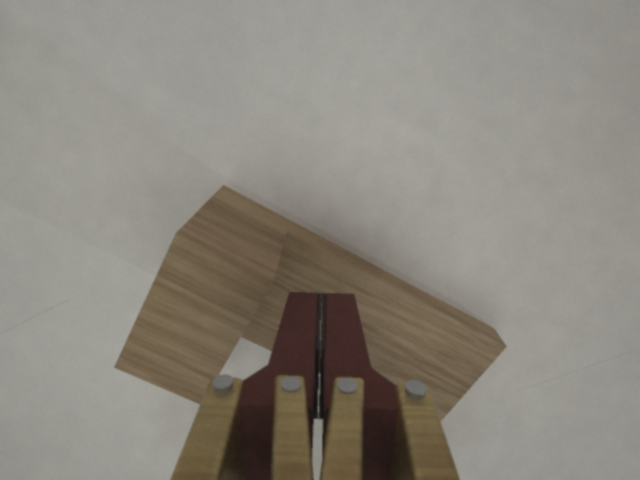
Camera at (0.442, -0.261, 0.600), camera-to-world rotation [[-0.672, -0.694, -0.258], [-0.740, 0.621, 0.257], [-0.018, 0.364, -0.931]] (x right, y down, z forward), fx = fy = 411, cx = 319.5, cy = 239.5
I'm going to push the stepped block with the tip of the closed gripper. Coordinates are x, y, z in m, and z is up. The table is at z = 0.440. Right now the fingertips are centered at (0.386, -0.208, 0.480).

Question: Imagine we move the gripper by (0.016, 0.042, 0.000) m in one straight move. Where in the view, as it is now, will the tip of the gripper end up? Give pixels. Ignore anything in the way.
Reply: (204, 361)

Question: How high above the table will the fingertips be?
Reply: 0.040 m

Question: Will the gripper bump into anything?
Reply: Yes.

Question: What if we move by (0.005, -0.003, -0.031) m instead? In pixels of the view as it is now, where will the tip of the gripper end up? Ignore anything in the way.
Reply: (320, 269)

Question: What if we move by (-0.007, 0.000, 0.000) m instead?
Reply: (335, 337)
